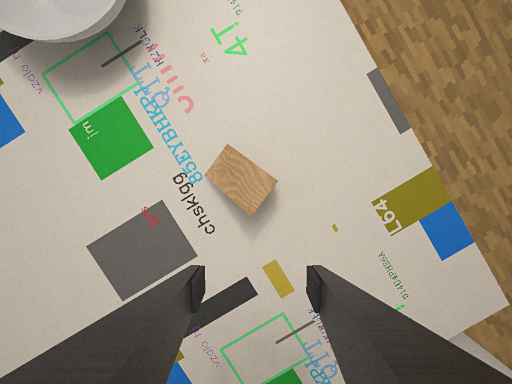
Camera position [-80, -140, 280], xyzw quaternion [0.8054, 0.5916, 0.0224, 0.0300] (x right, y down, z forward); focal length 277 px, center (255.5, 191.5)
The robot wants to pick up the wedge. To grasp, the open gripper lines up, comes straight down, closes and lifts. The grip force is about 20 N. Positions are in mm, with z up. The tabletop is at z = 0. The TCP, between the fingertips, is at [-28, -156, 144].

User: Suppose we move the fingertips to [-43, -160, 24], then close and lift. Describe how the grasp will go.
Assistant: It slips out as the fingers close.
